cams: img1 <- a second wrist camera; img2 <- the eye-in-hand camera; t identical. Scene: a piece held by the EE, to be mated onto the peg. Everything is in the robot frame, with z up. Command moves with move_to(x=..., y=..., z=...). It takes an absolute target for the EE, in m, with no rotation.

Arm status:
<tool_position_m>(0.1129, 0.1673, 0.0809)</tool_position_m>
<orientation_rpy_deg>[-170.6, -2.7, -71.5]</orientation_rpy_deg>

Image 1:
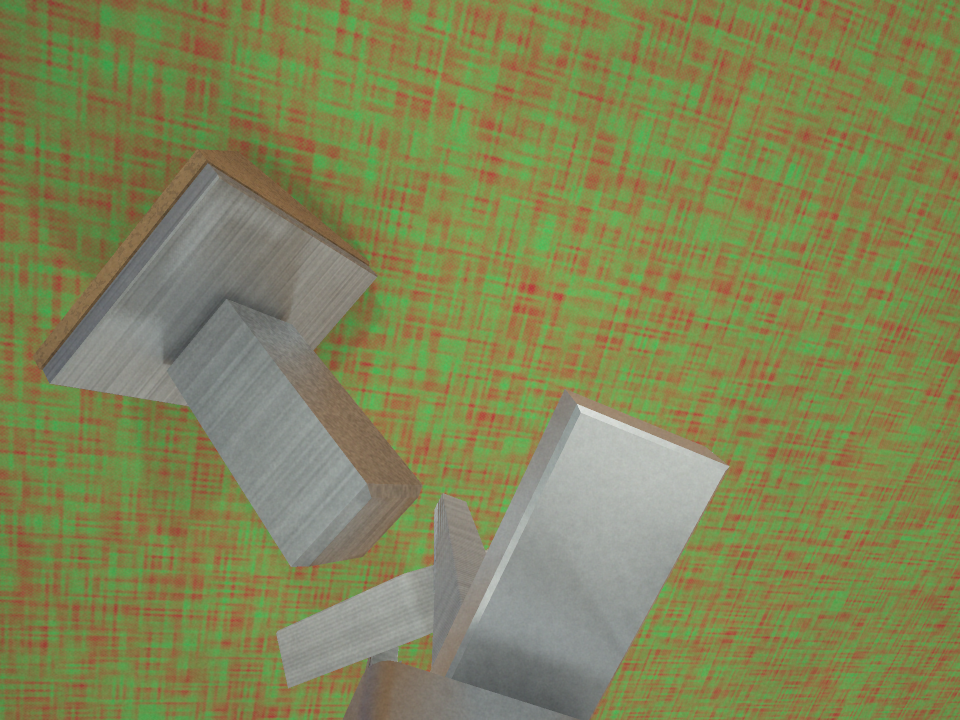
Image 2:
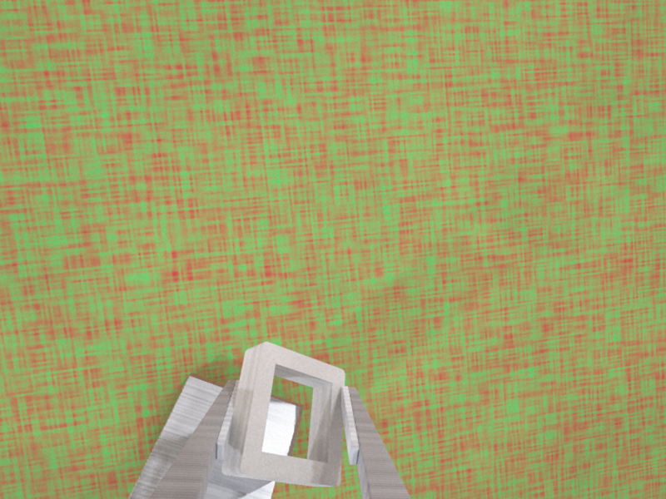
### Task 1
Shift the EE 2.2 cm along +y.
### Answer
move_to(x=0.1129, y=0.1893, z=0.0809)
